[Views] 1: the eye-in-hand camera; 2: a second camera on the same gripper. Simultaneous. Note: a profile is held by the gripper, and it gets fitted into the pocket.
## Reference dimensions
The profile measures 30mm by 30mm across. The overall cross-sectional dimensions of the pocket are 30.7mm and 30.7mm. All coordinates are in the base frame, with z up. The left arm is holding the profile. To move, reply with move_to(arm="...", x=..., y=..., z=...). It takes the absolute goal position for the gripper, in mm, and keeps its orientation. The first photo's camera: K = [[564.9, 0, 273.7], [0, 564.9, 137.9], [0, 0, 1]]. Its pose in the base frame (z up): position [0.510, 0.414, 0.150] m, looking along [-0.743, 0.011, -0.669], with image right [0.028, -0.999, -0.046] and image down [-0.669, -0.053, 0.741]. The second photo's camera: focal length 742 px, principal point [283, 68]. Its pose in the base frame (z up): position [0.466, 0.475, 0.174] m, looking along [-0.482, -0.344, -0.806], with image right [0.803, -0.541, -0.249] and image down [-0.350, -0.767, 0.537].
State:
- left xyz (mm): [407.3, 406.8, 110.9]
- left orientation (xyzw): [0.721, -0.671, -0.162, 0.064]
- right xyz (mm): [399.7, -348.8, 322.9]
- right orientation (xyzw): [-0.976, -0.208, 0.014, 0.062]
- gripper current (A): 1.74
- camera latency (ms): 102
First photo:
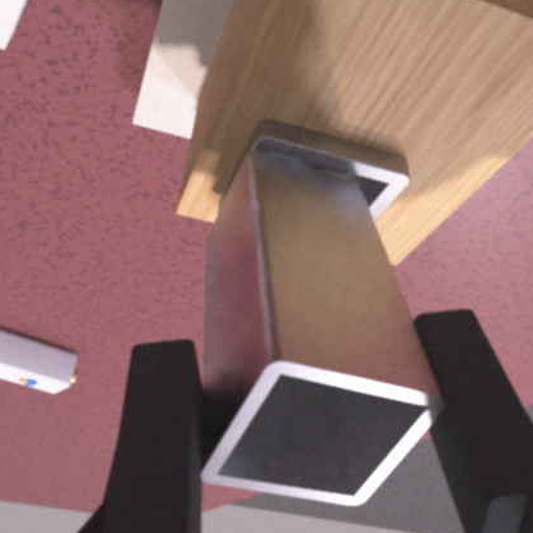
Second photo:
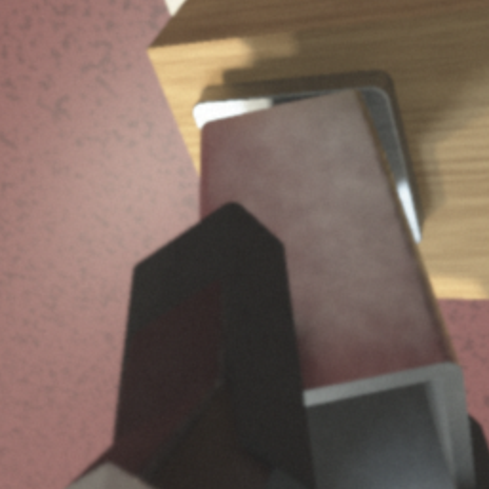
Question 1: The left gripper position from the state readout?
[407.3, 406.8, 110.9]
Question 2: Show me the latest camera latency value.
102 ms
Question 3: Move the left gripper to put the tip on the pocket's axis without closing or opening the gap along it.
move_to(arm="left", x=404.3, y=400.5, z=110.9)
